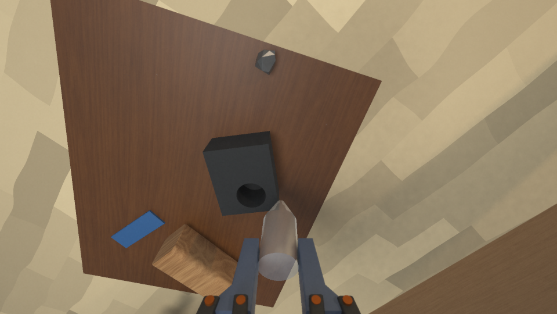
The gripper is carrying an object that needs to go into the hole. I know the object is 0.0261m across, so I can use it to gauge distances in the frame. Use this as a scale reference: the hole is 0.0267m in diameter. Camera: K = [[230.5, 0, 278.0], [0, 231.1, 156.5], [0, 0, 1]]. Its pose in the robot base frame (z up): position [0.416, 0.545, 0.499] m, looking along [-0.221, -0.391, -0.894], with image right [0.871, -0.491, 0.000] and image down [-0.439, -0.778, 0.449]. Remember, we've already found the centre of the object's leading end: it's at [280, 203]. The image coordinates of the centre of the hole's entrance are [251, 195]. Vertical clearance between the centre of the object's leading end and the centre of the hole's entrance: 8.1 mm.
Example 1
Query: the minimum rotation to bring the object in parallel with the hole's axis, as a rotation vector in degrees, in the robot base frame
[1, 2, 0]
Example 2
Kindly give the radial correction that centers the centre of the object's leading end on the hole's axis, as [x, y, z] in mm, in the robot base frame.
[-22.2, 14.7, 0.0]
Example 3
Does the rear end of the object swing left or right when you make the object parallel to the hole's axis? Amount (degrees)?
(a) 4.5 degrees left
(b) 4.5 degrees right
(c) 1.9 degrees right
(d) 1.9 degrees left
c
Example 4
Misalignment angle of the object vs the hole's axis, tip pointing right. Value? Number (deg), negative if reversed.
+1.9
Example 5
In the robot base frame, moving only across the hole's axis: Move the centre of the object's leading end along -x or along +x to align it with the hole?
-x
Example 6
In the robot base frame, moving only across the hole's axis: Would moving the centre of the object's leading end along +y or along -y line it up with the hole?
+y
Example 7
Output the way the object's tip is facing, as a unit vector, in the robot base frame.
[0.03, -0.01, -1.00]
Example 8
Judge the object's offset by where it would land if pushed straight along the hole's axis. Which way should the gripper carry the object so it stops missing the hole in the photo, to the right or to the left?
It should carry it to the left.
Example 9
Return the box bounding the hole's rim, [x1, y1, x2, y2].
[236, 183, 265, 207]
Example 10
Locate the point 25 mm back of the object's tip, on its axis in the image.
[279, 223]
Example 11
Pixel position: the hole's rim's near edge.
[251, 183]
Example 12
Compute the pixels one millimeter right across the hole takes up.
1.1
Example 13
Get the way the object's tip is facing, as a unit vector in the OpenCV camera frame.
[0.03, -0.45, 0.89]
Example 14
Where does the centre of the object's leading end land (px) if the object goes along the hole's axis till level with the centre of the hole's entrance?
[280, 197]
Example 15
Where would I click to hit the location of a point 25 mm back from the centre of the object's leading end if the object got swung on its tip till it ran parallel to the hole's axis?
[280, 223]
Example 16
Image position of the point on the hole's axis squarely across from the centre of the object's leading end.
[250, 201]
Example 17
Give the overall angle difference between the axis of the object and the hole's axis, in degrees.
2.0
